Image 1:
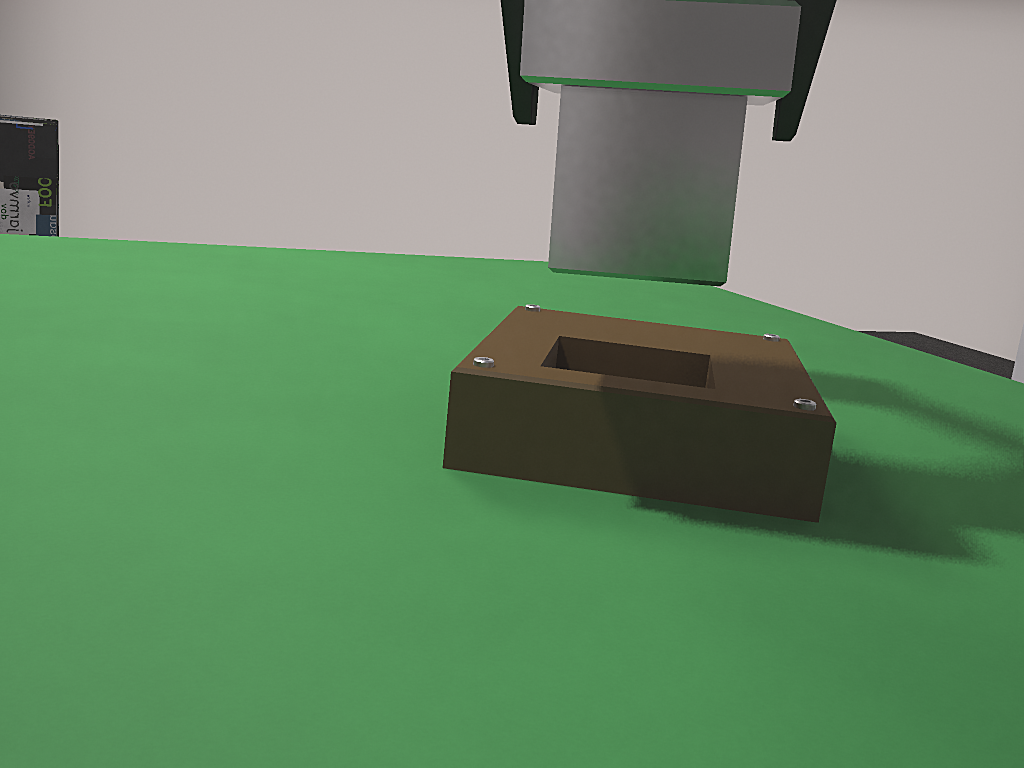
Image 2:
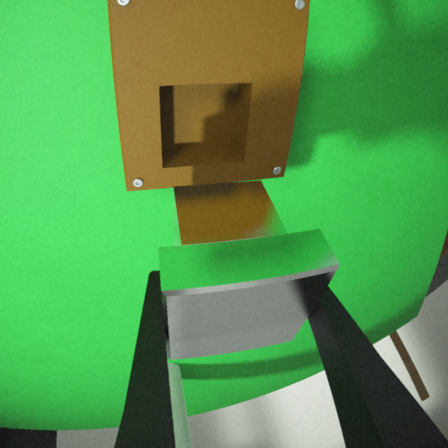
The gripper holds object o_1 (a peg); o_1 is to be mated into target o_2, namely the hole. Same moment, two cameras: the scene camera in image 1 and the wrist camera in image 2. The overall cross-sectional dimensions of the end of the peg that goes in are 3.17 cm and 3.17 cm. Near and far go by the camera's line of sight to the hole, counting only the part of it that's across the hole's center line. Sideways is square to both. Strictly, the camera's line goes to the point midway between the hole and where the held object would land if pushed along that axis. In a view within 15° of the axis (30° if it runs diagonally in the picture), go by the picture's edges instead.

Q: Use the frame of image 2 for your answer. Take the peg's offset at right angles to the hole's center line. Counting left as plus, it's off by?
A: 9 mm
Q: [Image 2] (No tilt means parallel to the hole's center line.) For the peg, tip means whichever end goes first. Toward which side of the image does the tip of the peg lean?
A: Right
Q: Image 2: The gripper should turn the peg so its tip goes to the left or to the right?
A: So the tip goes to the left.
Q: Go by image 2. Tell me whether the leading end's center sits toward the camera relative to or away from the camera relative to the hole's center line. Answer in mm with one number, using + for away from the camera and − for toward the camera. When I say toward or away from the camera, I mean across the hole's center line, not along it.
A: 24
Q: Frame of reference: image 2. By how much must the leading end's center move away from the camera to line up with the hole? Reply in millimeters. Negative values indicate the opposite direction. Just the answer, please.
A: -24
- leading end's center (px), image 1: [639, 269]
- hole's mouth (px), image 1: [630, 360]
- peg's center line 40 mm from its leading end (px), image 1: [659, 52]
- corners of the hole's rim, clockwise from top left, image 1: [559, 335], [710, 355], [715, 389], [540, 366]
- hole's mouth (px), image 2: [205, 126]
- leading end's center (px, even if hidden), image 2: [214, 214]
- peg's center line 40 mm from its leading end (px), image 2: [239, 304]
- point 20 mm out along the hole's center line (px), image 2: [218, 152]
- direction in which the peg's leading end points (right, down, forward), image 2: [-0.09, -0.55, 0.83]
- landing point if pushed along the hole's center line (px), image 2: [203, 179]
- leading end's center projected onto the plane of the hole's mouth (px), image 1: [624, 385]
